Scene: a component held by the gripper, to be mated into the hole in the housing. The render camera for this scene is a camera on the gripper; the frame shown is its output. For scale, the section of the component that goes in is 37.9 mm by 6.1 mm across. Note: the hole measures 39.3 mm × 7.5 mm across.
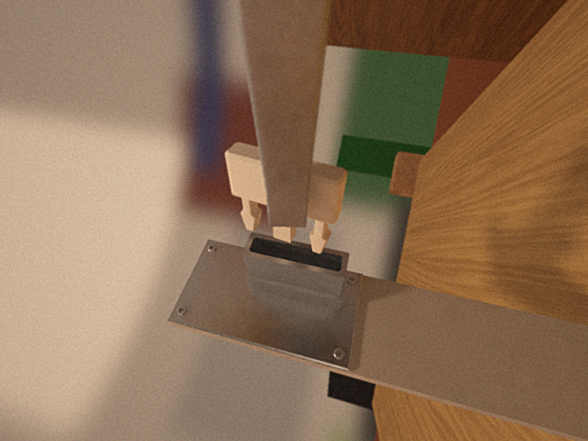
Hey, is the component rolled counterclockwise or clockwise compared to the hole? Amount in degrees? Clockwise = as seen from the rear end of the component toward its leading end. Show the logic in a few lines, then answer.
Across its leading end, its midline runs from [249, 224] to [323, 248]
Matched to the hole, that would run from [246, 227] to [324, 244]
So it's rolled about 8° clockwise
=> Clockwise, 8°

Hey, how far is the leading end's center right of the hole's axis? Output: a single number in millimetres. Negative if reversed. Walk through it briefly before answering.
Leading end at [284, 235], hole at [295, 253]
Gap along the axis ≈ 4.4 mm
Pushed straight in, it lands at [285, 241]
Its miss has a component of 9.4 px left
Scale that way ≈ 2.35 px/mm
Offset = 9.4 / 2.35 = 4.0 mm
=> -4.0

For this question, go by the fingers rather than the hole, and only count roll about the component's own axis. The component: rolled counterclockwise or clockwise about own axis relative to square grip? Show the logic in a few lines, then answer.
Across its leading end, its midline runs from [249, 224] to [323, 248]
Square in the fingers, that would run from [244, 234] to [325, 237]
So it's rolled about 21° clockwise
=> Clockwise

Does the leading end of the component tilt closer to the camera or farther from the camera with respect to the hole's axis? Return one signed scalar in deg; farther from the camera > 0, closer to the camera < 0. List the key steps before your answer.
If it were straight, the component would be seen about 33° from end-on
It's seen about 42° from end-on
Its rear end leans 42 - 33 = 9° farther from the camera, so its leading end points closer to the camera
=> -9

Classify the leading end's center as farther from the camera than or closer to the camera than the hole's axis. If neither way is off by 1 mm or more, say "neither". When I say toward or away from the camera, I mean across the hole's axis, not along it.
Farther

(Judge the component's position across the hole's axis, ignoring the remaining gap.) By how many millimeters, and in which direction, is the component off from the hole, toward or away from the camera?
6.4 mm away from the camera
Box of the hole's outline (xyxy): [248, 236, 343, 272]
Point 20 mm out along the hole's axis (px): [294, 226]
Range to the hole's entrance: 12.6 cm
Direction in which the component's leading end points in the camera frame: [-0.01, 0.69, 0.72]
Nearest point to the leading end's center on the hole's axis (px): [295, 248]
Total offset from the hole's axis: 7.5 mm
